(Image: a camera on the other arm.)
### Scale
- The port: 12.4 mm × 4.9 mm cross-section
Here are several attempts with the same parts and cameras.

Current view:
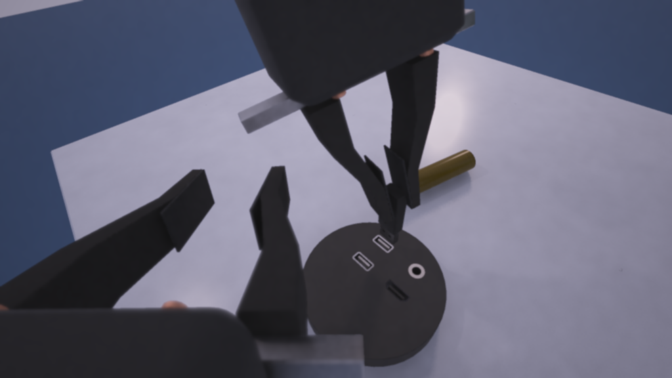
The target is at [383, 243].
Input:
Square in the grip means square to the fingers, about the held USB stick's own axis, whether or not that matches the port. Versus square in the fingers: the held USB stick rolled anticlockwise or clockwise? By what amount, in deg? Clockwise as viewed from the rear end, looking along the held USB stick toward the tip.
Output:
12 deg anticlockwise
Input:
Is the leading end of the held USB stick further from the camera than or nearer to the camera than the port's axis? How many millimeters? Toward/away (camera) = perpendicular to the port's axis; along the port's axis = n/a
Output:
2.6 mm nearer
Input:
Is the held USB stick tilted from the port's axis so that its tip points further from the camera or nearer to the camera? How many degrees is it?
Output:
0 deg
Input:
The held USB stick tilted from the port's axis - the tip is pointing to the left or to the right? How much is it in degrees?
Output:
1 deg right

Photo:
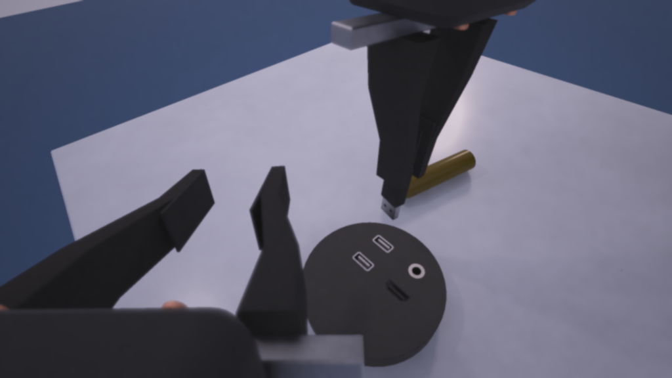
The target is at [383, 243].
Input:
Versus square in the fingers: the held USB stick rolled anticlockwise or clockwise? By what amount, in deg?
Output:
10 deg clockwise
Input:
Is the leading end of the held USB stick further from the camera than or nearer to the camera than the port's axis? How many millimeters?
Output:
6.8 mm further
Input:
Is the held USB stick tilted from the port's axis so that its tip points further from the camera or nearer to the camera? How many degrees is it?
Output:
5 deg nearer
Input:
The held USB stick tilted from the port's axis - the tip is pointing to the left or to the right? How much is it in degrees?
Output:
4 deg left

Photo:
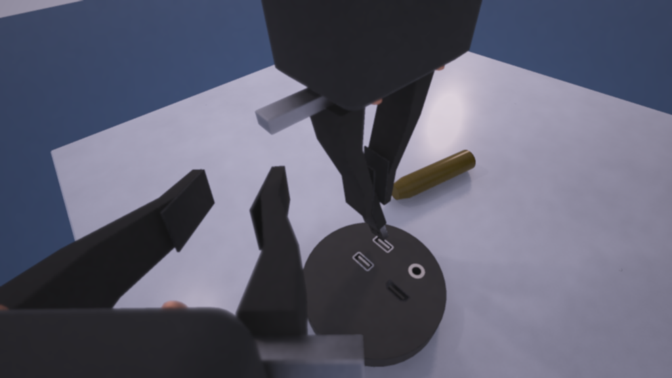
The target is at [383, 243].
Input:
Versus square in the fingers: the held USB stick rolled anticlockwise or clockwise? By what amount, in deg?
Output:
1 deg clockwise
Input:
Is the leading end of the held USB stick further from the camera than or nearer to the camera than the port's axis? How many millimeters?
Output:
1.2 mm further
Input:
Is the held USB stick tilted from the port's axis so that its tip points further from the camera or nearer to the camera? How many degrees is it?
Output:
4 deg nearer
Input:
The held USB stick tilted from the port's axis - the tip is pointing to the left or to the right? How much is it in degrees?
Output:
18 deg right

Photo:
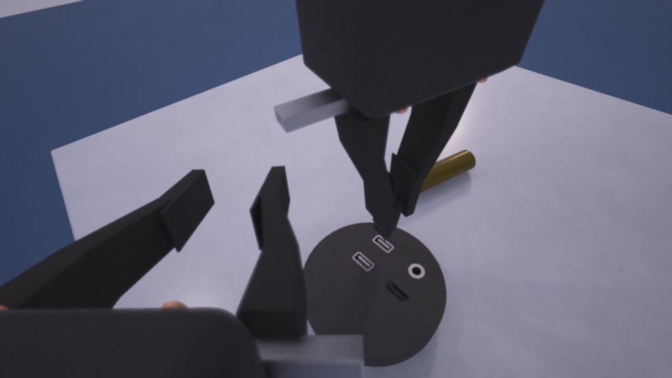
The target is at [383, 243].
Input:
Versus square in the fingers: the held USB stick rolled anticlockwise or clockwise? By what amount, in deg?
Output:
9 deg anticlockwise
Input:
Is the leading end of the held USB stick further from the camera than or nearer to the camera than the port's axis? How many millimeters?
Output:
1.6 mm further
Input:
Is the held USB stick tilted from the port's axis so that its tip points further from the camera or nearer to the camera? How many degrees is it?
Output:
9 deg further
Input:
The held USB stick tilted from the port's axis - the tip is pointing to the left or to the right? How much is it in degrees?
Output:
4 deg left

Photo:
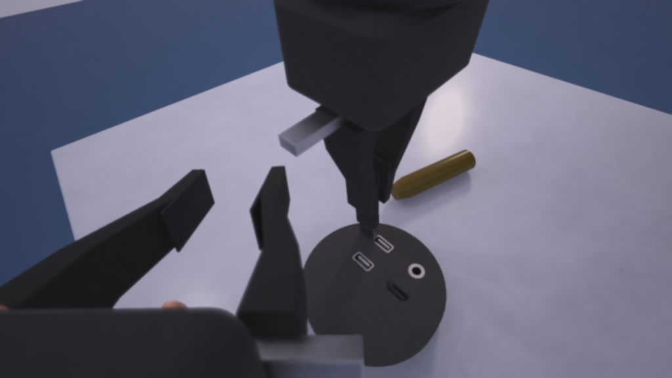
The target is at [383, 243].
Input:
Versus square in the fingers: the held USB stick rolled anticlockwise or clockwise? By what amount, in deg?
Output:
0 deg
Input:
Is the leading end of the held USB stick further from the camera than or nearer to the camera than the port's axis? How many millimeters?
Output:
5.3 mm further
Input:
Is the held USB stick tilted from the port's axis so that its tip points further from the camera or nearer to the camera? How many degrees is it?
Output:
7 deg nearer
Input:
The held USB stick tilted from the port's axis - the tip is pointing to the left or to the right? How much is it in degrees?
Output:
4 deg right

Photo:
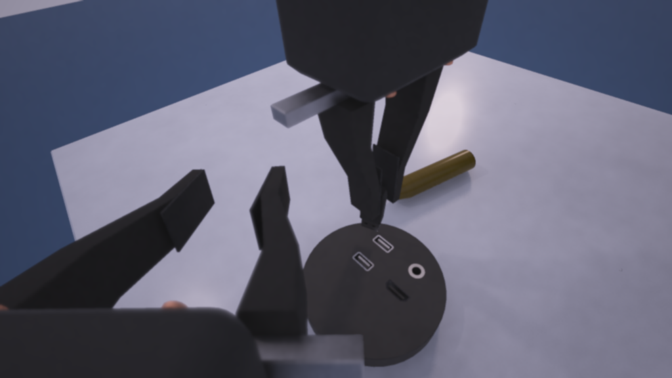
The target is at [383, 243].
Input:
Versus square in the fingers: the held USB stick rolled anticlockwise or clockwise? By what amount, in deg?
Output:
24 deg anticlockwise
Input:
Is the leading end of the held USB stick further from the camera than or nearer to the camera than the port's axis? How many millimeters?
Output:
7.8 mm further
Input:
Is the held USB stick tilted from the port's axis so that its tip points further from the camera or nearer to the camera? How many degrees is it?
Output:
7 deg further
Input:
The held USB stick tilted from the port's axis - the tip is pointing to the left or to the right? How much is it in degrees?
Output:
2 deg left

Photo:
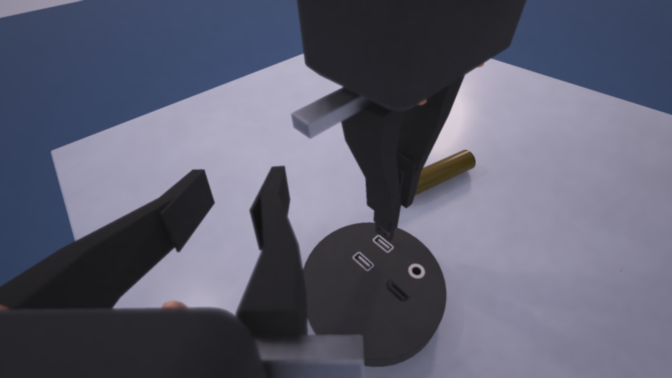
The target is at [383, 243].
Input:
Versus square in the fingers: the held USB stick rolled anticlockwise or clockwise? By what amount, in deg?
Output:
0 deg
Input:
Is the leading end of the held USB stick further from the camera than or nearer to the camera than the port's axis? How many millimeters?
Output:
0.0 mm
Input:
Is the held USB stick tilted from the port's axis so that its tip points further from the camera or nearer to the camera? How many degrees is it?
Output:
0 deg
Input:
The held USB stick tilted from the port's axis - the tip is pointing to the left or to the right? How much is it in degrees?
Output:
0 deg

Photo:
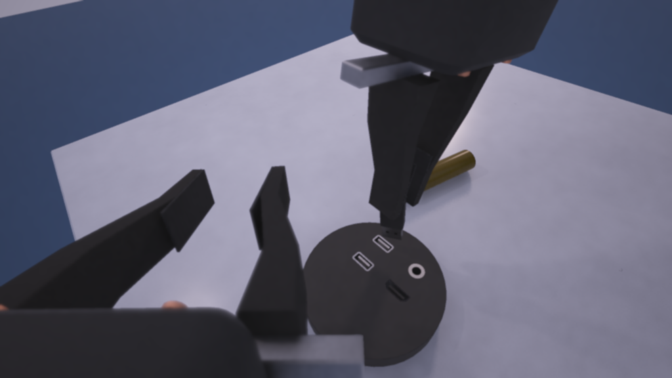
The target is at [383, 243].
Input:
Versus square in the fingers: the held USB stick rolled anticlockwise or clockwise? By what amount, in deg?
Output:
27 deg anticlockwise
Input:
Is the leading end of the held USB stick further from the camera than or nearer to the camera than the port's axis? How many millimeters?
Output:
0.5 mm nearer
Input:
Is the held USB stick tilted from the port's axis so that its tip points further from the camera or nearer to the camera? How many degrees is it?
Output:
2 deg nearer
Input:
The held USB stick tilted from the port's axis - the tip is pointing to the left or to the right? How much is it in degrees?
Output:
5 deg right
